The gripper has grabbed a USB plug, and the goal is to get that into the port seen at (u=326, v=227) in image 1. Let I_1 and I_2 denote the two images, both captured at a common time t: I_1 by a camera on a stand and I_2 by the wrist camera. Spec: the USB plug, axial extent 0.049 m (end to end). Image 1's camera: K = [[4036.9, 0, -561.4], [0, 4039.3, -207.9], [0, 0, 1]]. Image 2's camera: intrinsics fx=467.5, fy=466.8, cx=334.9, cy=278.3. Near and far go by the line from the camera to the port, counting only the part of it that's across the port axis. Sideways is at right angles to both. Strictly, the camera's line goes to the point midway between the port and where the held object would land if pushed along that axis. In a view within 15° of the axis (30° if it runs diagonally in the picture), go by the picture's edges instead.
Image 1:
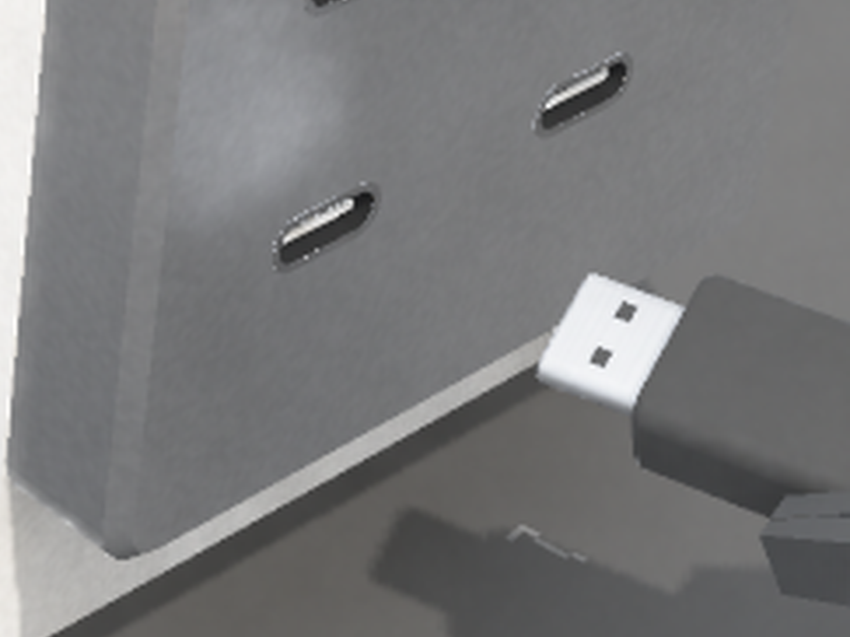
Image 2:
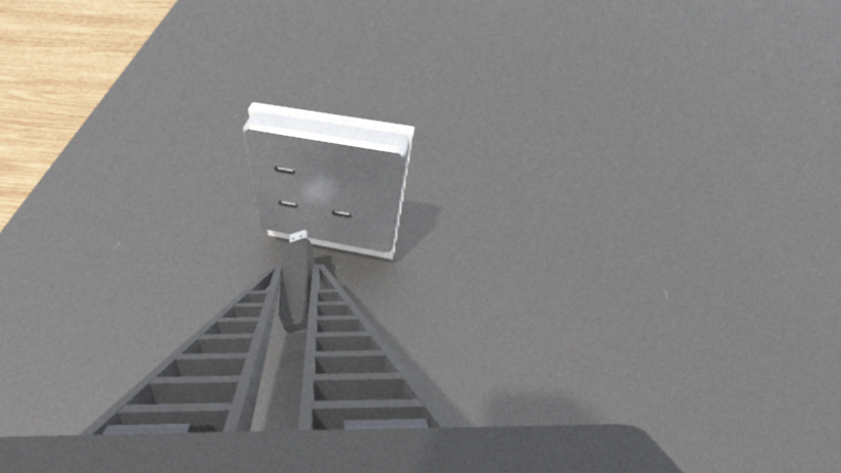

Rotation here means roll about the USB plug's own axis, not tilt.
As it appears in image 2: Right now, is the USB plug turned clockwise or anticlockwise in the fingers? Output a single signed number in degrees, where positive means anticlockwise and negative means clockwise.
23

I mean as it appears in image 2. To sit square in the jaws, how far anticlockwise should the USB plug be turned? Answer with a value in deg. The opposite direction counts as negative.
-23
